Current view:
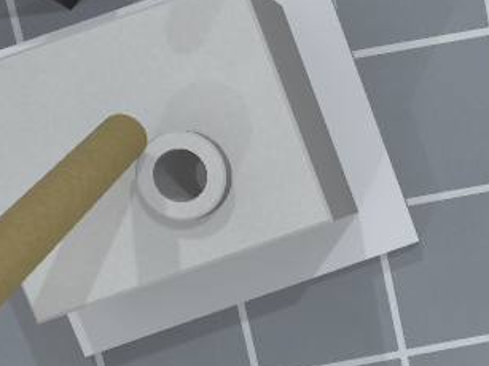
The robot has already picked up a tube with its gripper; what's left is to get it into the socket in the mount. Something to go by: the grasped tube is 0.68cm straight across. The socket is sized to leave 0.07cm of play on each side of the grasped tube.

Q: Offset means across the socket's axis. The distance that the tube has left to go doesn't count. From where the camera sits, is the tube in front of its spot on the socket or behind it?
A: behind

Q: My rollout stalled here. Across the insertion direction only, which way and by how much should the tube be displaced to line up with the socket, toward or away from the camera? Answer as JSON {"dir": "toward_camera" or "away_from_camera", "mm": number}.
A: {"dir": "toward_camera", "mm": 6.7}

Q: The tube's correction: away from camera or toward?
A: Toward the camera.

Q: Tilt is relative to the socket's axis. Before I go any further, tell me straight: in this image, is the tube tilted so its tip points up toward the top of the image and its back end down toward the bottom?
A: Yes

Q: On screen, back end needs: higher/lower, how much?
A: Higher, 20.7°

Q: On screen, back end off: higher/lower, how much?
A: Lower, 20.7°

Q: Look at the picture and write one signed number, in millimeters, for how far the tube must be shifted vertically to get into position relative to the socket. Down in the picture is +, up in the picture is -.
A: +5.6 mm

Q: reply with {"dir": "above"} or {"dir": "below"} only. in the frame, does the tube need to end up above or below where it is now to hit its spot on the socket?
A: {"dir": "below"}

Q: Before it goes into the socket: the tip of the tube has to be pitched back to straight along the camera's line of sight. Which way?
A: Away from the lens

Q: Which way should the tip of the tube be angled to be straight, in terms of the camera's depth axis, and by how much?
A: Away from the camera, 2.9°

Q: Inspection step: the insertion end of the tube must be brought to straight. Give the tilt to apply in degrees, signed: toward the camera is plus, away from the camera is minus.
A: -2.9°
